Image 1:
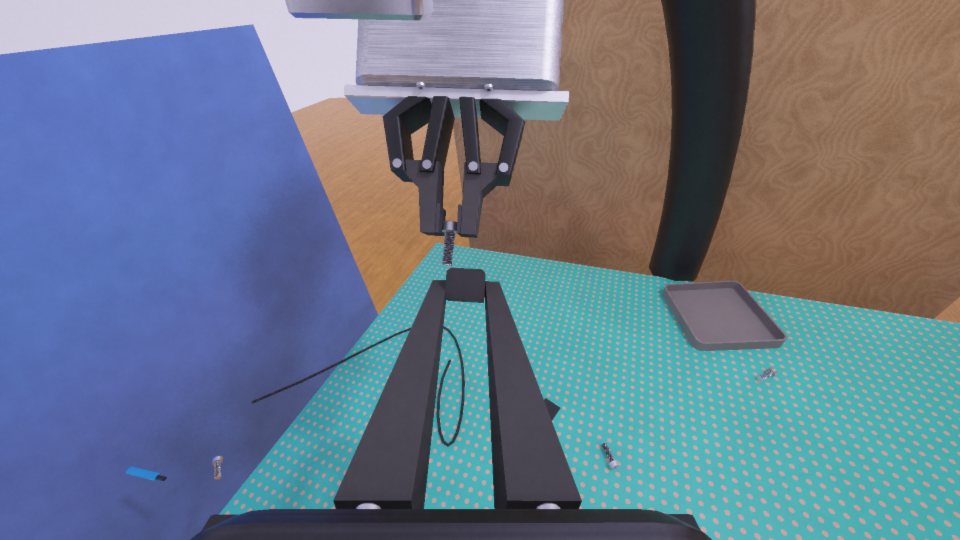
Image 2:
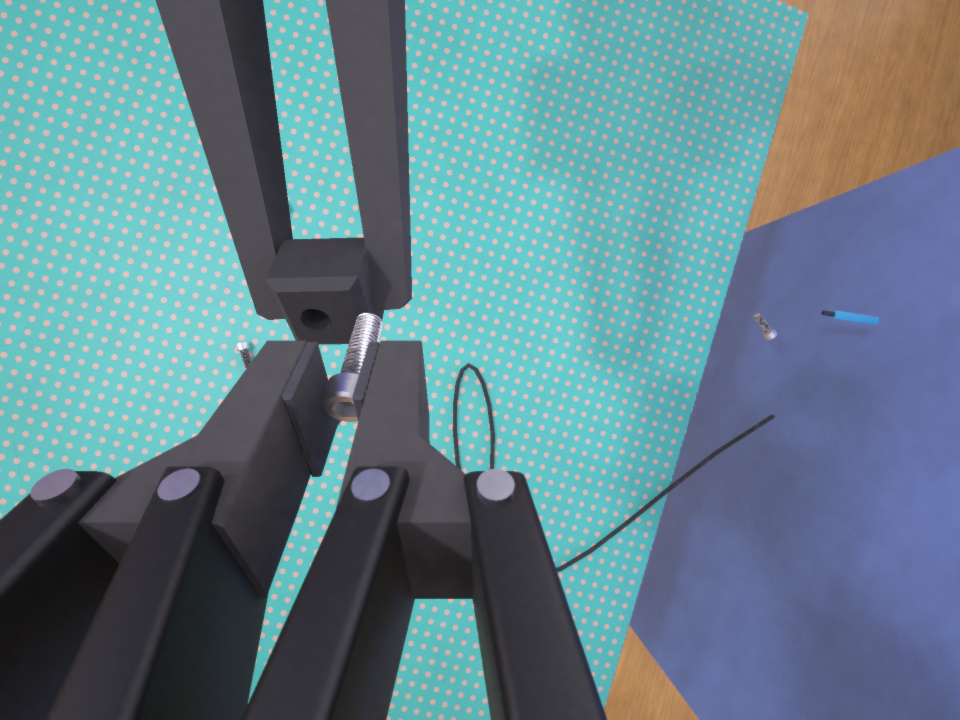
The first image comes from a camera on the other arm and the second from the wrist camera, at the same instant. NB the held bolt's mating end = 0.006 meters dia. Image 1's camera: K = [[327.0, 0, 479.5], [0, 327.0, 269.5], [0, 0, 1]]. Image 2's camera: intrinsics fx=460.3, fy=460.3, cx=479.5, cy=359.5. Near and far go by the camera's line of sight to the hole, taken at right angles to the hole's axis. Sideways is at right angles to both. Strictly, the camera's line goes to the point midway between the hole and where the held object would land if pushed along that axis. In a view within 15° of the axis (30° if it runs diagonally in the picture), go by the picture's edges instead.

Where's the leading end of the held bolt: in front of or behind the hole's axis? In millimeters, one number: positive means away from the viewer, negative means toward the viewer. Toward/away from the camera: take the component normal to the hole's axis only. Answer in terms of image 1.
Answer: 0
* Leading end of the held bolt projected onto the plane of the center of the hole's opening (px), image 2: [371, 315]
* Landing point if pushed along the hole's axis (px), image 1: [446, 269]
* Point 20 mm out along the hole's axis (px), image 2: [291, 391]
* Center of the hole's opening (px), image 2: [315, 320]
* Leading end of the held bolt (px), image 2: [369, 322]
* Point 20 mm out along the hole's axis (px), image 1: [473, 234]
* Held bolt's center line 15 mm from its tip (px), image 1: [449, 237]
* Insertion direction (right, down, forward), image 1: [-0.06, 0.99, -0.15]
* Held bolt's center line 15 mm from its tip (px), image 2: [355, 374]
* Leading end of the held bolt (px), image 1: [446, 265]
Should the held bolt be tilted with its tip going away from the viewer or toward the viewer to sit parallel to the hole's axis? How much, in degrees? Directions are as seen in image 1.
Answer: 1° toward
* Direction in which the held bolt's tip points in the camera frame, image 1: [-0.09, 0.99, -0.13]
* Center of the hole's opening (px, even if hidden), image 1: [470, 271]
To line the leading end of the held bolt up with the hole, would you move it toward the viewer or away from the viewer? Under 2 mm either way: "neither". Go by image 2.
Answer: Away
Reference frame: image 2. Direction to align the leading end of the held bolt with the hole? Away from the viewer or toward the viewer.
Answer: Away
